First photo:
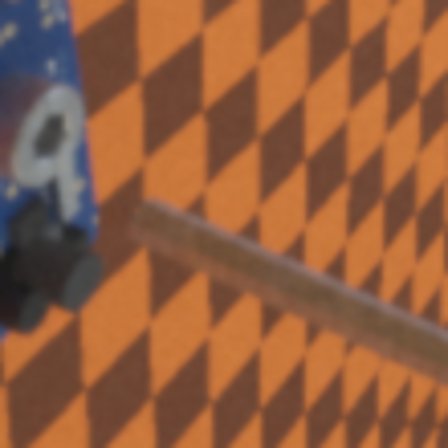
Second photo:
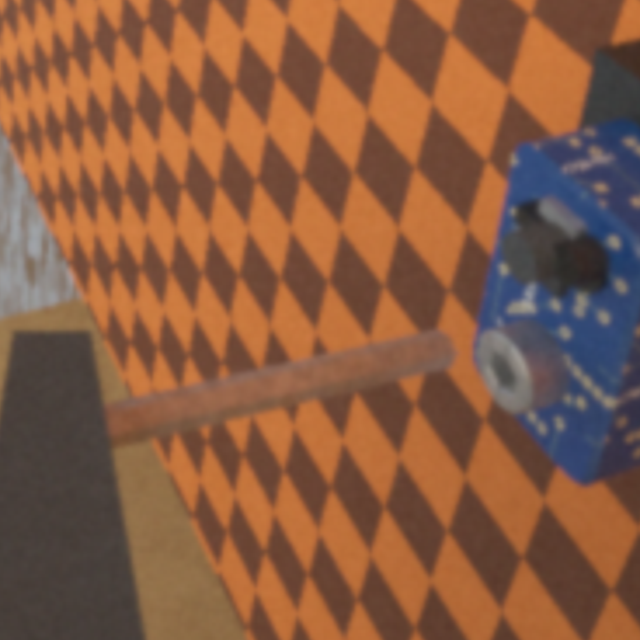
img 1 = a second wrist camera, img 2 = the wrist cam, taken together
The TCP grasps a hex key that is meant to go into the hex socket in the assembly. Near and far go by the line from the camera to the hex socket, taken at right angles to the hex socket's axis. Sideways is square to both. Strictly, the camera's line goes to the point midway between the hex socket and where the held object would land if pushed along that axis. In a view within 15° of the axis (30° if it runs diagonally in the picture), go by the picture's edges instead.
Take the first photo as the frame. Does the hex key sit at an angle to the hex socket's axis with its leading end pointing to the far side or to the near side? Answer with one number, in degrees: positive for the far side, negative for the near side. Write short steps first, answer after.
Leading end at (139, 217)
30 mm back along its center line: (404, 338)
If it were straight, that would be at (406, 312)
The difference has a component of 8.0 px to the far side
At about 3.65 px/mm, that's 8.0 / 3.65 = 2.2 mm
Its back end leans asin(2.2 / 30) = 4° that way, so its leading end points to the near side
Final answer: -4
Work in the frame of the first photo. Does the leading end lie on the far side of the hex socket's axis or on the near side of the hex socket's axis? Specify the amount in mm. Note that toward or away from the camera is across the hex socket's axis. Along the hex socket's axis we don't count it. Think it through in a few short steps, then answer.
The first photo: leading end at (139, 217), hex socket at (52, 137)
The second photo: leading end at (446, 347), hex socket at (501, 372)
Let g be the gap along the axis, d the offset away from the first photo's camera, and s the offset downward in the first photo
s ≈ 4.2 mm
In the first photo it looks 11.0 mm out along the axis: 0.83 g + 0.56 d - 0.01 s = 11.0
In the second photo it looks -4.3 mm across the axis (down is positive): -0.97 d + 0.26 s = -4.3
Solving: g = 9.6 mm, d = 5.6 mm
Final answer: Far side, 5.6 mm
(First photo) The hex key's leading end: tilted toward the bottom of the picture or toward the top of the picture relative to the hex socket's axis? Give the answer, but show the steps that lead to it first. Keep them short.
Leading end at (139, 217)
30 mm back along its center line: (404, 338)
If it were straight, that would be at (406, 312)
The difference has a component of 25.9 px toward the bottom of the picture
At about 11.89 px/mm, that's 25.9 / 11.89 = 2.2 mm
Its back end leans asin(2.2 / 30) = 4° that way, so its leading end points toward the top of the picture
Final answer: Up
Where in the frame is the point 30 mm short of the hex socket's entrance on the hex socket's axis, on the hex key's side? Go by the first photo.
(313, 227)
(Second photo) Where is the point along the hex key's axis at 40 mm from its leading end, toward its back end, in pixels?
(152, 416)
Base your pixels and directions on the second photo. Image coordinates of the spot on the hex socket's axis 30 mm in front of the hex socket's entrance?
(294, 441)
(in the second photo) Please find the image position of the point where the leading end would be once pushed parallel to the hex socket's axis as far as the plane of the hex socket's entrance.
(508, 327)
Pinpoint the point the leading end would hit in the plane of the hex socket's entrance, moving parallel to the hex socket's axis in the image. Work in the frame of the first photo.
(62, 189)
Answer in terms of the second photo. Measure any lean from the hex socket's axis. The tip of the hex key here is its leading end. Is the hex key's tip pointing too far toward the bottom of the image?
Yes
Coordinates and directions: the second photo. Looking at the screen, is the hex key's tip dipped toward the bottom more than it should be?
Yes
